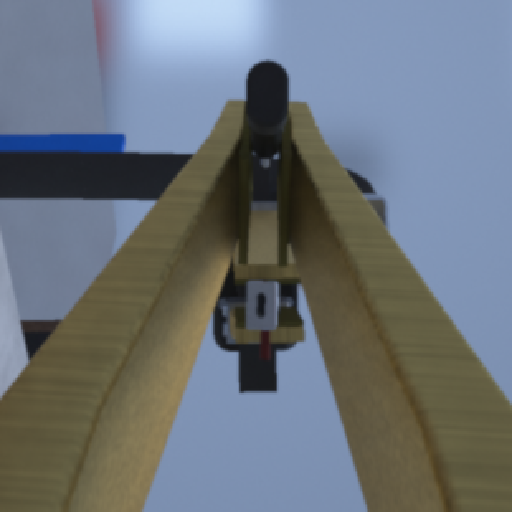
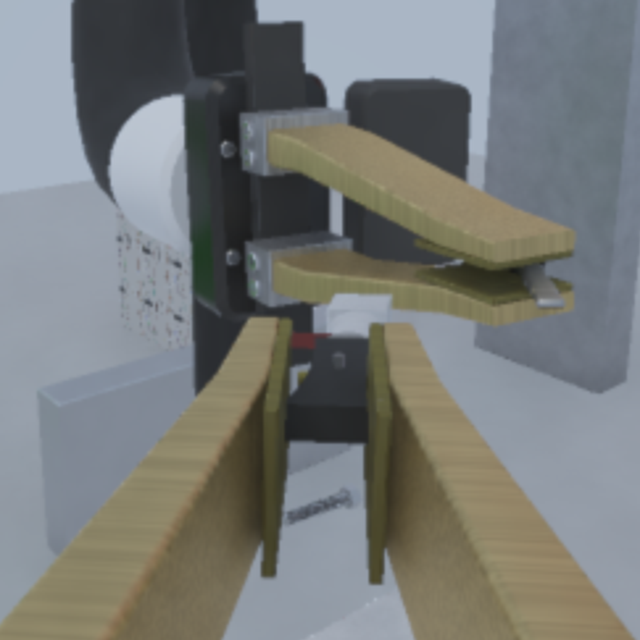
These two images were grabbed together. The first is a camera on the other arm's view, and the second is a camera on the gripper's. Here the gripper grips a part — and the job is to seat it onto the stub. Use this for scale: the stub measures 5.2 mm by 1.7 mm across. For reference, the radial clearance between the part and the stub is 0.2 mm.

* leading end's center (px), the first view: [260, 305]
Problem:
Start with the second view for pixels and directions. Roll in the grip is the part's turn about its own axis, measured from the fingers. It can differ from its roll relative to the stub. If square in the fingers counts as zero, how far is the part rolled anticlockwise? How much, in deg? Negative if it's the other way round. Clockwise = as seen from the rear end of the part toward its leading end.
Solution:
+3
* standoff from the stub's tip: 3.8 mm
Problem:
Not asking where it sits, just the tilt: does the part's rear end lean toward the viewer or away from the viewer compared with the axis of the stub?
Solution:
toward
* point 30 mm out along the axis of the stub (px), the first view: [265, 170]
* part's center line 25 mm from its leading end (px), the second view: [350, 348]
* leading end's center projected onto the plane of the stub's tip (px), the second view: [363, 306]
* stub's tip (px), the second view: [551, 304]
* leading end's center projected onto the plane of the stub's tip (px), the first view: [260, 307]
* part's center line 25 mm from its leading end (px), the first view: [266, 301]
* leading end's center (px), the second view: [362, 312]
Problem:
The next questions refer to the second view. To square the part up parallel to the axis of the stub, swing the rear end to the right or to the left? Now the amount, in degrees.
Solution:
right, 2°
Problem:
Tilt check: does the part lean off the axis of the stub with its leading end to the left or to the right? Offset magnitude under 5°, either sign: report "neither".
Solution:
neither
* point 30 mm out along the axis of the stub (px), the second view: [584, 359]
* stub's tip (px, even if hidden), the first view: [265, 157]
